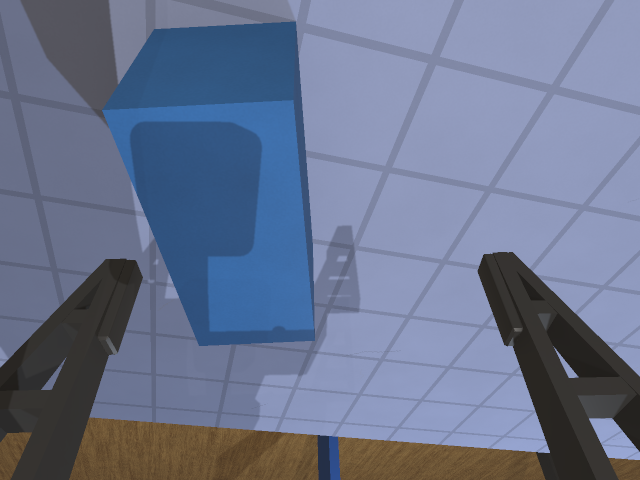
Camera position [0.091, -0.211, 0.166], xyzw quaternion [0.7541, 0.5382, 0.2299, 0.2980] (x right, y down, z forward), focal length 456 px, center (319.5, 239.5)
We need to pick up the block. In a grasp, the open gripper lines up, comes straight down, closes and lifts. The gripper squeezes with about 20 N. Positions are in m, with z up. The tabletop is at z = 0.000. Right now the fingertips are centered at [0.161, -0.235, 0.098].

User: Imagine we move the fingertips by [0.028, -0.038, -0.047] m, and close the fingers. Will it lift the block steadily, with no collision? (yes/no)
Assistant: yes
